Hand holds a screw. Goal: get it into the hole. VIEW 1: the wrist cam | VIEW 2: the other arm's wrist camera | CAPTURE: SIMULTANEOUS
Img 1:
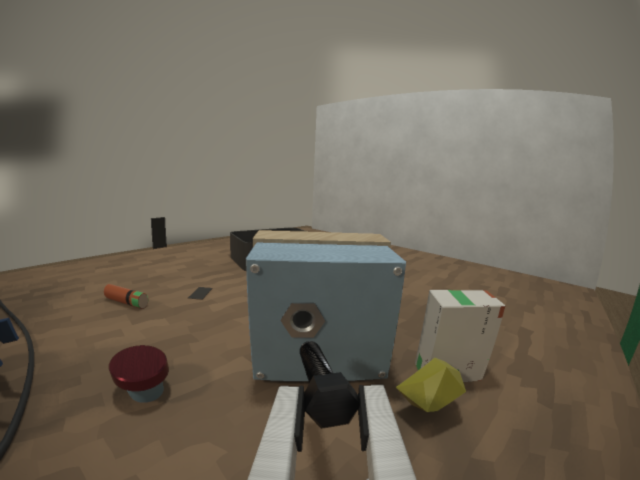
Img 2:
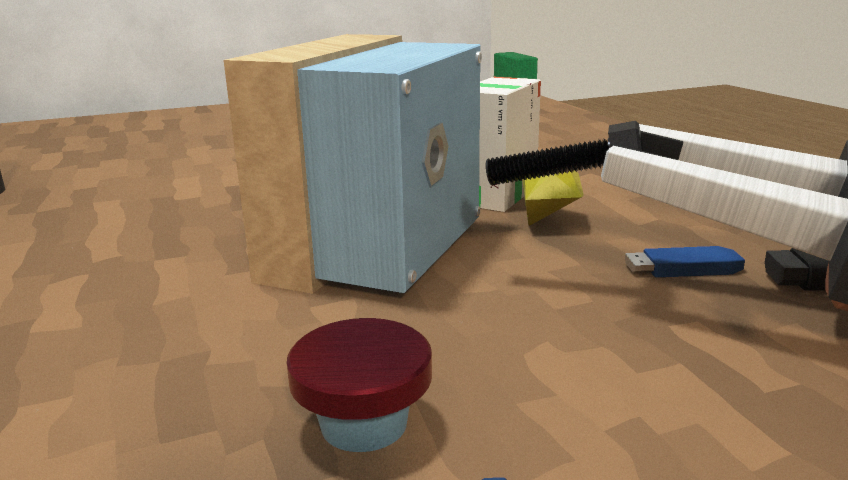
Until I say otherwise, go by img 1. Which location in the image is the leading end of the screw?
(309, 350)
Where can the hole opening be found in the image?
(302, 321)
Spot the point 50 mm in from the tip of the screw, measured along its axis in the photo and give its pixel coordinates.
(328, 393)
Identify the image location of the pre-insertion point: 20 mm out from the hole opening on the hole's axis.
(303, 337)
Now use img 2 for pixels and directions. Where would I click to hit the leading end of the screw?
(489, 172)
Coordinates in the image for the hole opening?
(436, 154)
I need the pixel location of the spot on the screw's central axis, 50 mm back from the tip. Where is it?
(610, 151)
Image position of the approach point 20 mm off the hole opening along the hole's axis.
(481, 158)
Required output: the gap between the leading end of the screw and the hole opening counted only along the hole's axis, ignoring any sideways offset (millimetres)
22.2 mm
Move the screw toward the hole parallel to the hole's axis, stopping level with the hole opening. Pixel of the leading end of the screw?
(440, 167)
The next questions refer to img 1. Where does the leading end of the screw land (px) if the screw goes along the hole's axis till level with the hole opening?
(308, 330)
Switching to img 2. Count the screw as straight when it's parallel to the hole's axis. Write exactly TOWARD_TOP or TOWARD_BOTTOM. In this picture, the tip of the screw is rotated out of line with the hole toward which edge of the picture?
TOWARD_BOTTOM
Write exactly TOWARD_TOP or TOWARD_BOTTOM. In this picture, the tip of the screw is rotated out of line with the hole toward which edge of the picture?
TOWARD_BOTTOM
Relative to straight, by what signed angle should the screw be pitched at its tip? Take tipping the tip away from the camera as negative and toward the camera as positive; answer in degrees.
-2.4°
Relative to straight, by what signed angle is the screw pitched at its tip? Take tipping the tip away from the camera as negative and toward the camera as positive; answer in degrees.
+2.4°
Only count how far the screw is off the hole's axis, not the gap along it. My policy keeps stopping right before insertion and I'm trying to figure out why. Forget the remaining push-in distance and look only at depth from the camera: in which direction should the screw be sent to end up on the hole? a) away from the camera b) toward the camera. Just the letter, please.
b
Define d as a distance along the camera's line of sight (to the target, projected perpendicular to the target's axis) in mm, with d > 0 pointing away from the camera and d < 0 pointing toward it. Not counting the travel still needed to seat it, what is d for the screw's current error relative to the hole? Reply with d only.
5.6
